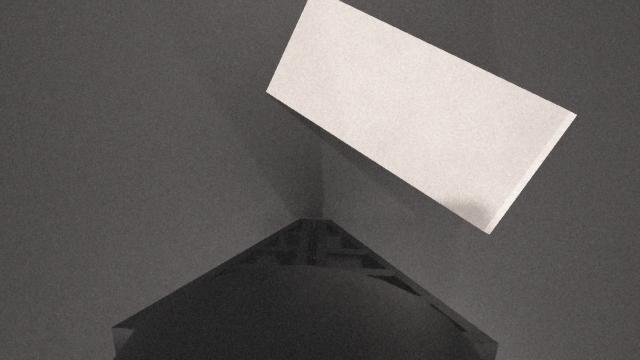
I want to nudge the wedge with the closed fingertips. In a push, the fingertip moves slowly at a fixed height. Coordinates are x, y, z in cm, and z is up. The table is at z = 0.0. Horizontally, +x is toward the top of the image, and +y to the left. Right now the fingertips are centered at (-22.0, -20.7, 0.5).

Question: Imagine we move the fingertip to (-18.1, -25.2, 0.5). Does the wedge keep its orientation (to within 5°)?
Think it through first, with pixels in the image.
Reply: The push goes from (314, 232) to (440, 132).
In the image, it goes mostly right.
The center of mass is at (419, 113). Projected to the push's height, it's at (412, 109).
The push's line passes below the center of mass.
Pushing right, below the center of mass, turns it counterclockwise.
Answer: No

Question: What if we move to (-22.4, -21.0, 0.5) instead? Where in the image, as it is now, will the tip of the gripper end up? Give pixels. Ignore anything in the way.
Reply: (320, 241)
